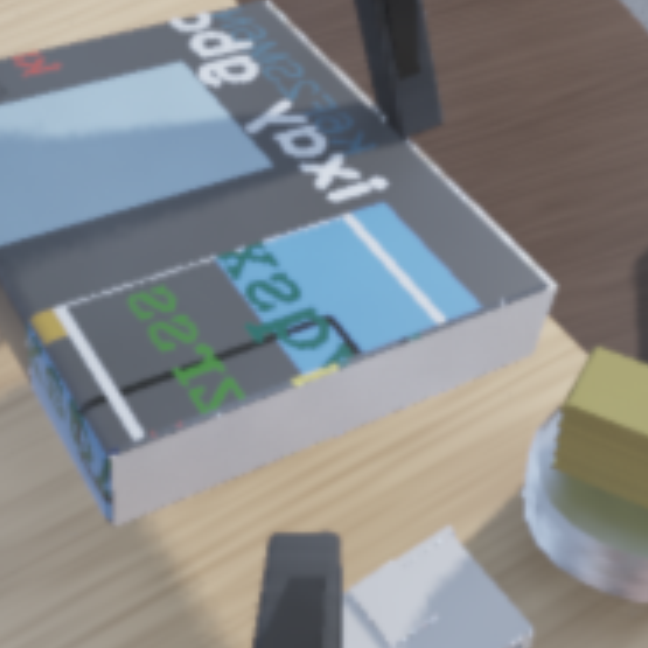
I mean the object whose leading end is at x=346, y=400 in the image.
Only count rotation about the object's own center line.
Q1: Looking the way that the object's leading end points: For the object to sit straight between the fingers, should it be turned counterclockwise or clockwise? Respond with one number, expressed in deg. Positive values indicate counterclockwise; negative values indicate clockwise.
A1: -13
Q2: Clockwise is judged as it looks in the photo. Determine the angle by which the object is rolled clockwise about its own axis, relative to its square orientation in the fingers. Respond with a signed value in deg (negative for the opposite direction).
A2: +13
